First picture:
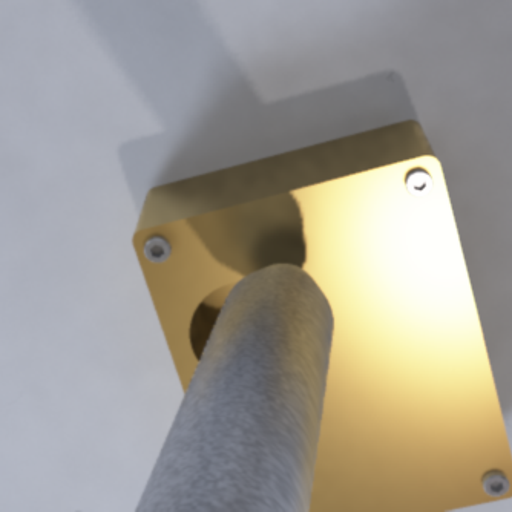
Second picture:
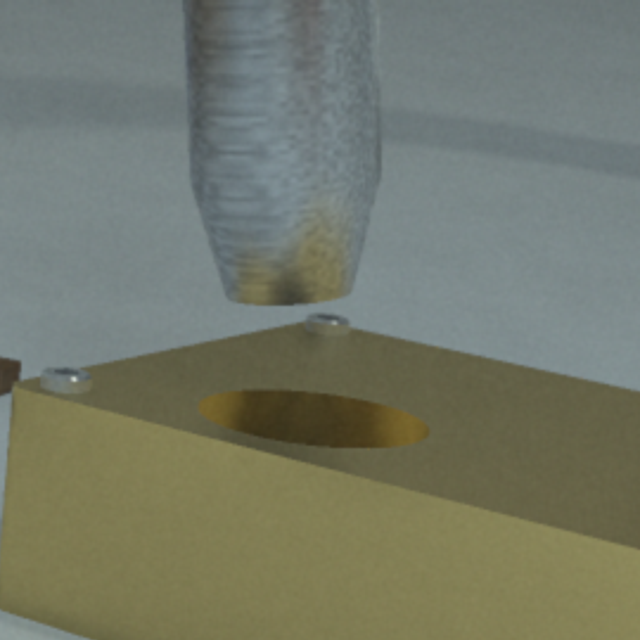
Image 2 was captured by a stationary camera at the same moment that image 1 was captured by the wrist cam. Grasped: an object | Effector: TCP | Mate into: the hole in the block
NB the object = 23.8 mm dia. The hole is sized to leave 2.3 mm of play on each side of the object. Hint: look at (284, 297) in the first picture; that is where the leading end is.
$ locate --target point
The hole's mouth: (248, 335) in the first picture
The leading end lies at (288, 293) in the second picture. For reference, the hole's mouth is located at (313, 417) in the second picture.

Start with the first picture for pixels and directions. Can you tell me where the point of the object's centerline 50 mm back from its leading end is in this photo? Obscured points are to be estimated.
(256, 398)

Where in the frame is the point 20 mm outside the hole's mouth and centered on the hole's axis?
(246, 378)

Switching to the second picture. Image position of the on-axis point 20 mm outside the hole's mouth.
(333, 254)

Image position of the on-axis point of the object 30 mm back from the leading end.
(281, 50)

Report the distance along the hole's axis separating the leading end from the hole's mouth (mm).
11.7 mm

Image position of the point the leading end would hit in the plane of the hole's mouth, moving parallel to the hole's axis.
(278, 383)

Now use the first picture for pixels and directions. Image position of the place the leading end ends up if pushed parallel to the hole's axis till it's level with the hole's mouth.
(283, 275)

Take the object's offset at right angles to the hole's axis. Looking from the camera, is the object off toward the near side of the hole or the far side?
Near side

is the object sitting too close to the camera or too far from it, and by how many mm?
too close to the camera, 16.0 mm

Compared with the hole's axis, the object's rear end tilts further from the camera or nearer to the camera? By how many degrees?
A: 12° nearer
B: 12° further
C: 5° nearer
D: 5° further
C

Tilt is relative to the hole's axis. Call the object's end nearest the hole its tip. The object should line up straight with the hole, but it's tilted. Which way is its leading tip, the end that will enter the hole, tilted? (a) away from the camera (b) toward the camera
a

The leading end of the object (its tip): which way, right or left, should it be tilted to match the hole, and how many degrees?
Left, 7°

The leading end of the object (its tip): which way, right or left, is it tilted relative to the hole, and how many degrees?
Right, 7°

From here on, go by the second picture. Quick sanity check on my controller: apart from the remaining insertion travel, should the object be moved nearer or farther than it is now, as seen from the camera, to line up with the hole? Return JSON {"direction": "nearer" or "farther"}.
{"direction": "nearer"}

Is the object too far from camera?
Yes
